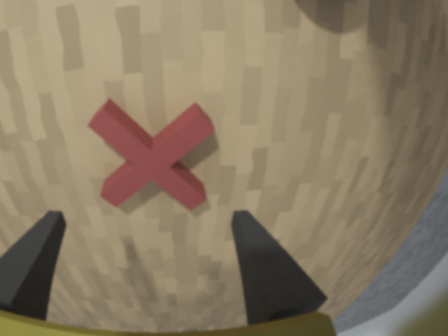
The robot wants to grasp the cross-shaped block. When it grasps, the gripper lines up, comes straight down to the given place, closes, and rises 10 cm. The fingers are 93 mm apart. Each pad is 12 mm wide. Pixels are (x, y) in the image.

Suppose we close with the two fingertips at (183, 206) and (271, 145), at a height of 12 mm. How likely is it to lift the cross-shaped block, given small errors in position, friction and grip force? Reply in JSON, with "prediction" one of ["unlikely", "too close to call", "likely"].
{"prediction": "too close to call"}
